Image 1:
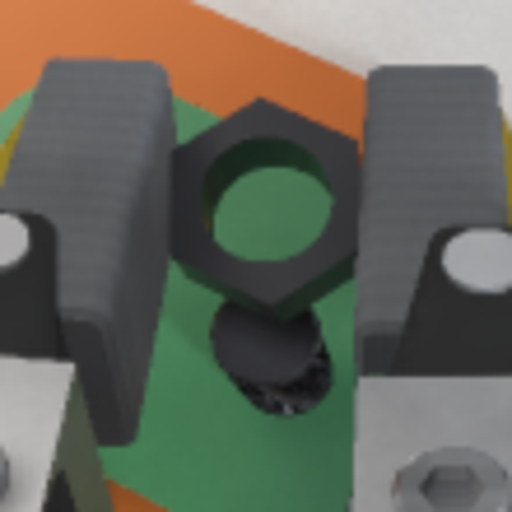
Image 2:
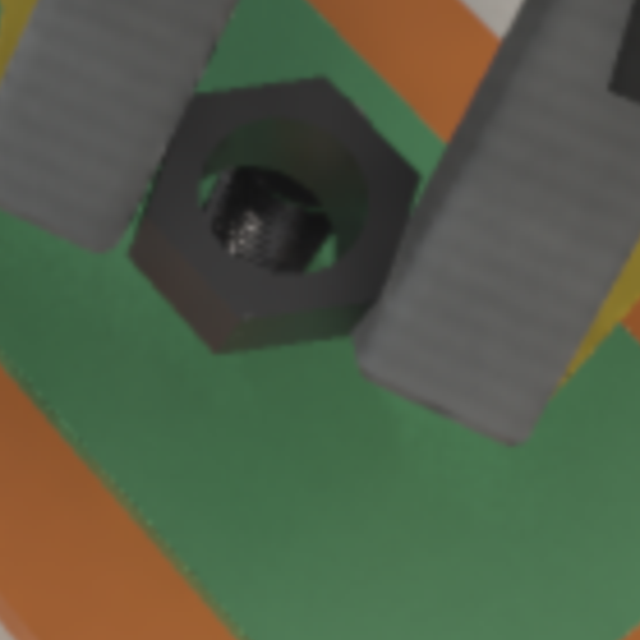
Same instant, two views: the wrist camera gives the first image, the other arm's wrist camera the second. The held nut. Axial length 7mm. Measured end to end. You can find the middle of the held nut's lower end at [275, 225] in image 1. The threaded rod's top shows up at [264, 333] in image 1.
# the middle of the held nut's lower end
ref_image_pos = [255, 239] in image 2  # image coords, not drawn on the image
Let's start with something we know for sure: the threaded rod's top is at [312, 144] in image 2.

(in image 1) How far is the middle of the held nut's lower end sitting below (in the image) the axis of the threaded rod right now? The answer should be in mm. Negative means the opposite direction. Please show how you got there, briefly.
Leading end at [275, 225], threaded rod at [264, 333]
Gap along the axis ≈ 1.8 mm
Pushed straight on, it lands at [278, 231]
Its miss has a component of 101.8 px up in the image
Scale that way ≈ 13.36 px/mm
Offset = 101.8 / 13.36 = 7.6 mm
So: -7.6
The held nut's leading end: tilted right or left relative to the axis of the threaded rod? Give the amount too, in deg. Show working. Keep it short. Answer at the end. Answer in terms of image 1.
Leading end at [275, 225]
10 mm back along its center line: [259, 184]
If it were straight, that would be at [261, 183]
The difference has a component of 1.5 px left
At about 15.52 px/mm, that's 1.5 / 15.52 = 0.1 mm
Its upper end leans asin(0.1 / 10) = 1° that way, so its leading end points right
So: Right, 1°
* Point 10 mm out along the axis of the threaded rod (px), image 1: [248, 302]
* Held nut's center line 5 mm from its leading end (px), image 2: [276, 207]
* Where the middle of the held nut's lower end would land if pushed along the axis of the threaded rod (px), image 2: [248, 250]
